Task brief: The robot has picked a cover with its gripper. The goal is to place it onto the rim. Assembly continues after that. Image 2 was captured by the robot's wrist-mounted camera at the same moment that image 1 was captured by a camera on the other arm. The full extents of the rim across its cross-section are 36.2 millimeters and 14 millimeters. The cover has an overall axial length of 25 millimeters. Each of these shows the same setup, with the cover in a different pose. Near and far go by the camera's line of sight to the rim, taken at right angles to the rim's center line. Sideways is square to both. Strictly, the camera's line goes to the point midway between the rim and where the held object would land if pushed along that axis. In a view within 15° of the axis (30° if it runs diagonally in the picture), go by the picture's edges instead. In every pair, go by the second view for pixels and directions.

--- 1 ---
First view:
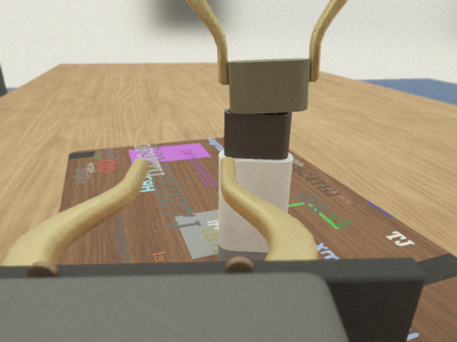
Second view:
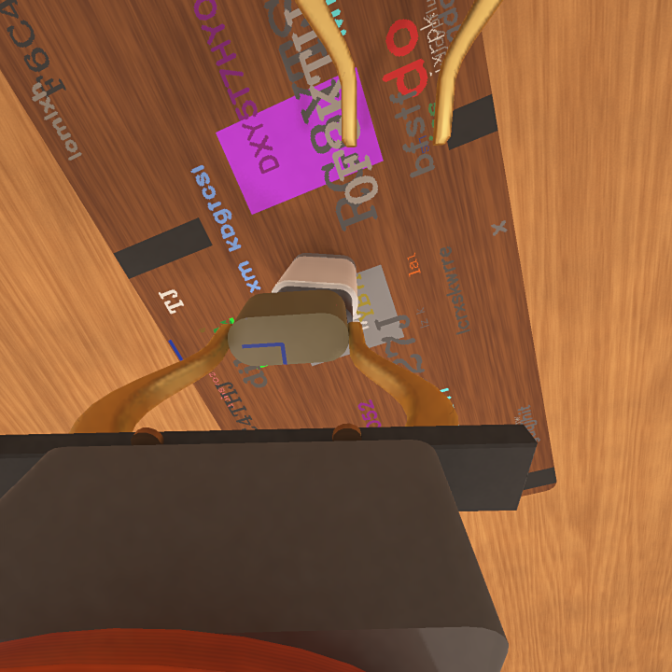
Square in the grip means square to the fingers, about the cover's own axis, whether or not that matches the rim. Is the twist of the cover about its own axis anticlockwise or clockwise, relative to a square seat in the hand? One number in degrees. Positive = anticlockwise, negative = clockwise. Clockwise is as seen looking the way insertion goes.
3
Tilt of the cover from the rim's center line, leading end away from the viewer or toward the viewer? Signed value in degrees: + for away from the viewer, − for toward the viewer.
-1
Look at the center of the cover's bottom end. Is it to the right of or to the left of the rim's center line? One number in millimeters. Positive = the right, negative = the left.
-6.1
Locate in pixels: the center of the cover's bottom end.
(295,313)
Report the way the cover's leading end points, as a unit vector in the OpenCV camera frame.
[-0.02, -0.43, 0.90]
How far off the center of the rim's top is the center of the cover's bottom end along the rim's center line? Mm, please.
2.2 mm

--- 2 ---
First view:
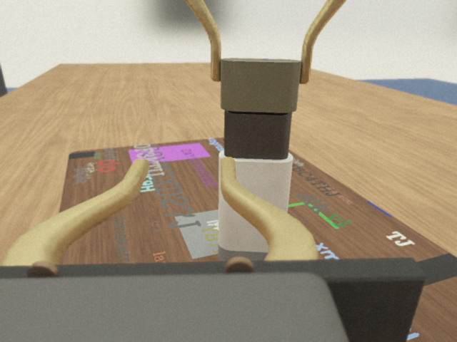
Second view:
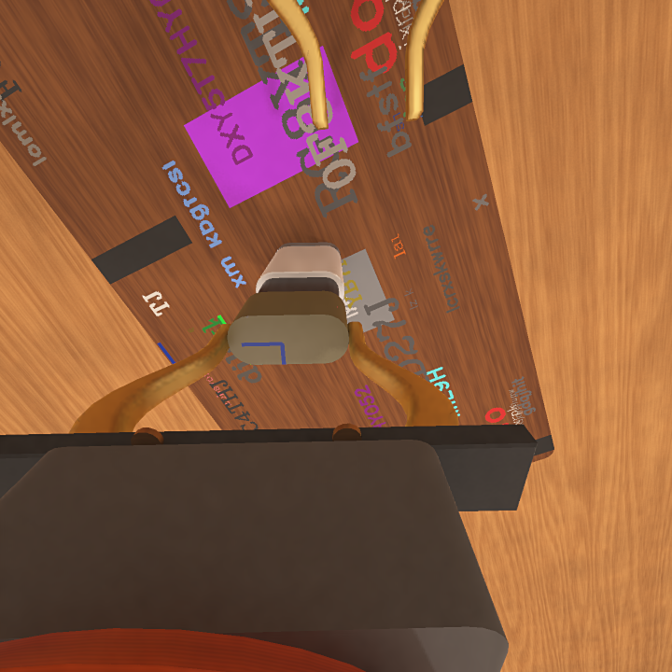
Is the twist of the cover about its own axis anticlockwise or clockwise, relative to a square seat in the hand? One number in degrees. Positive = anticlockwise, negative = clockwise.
0
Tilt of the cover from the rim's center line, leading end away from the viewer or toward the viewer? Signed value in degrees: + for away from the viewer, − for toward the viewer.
0
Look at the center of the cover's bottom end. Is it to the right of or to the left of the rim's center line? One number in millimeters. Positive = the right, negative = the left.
0.0
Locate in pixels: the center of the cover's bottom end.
(295,313)
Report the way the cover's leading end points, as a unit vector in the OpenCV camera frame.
[-0.02, -0.43, 0.90]
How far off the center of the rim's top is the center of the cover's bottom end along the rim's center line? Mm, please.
1.9 mm
